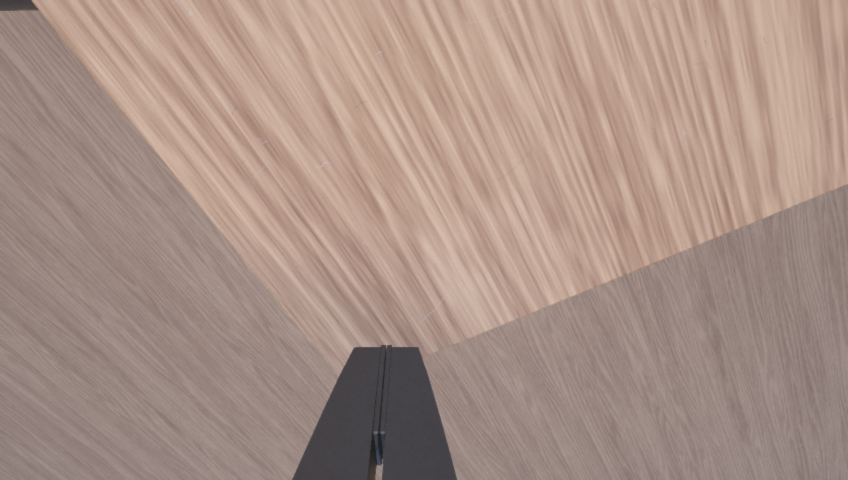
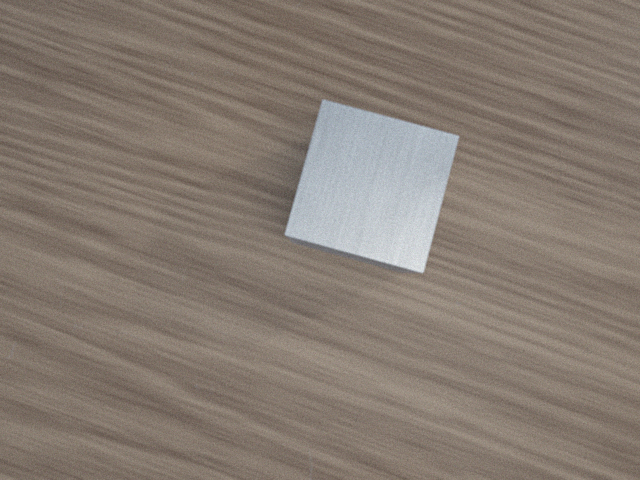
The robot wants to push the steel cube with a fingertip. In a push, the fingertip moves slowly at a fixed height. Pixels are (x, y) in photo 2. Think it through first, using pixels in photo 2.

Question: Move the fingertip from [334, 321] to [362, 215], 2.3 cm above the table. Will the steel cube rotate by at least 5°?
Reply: Center of mass: [366, 195]
The line of the push goes through the center of mass.
That leaves almost no lever to turn it.
Answer: No.
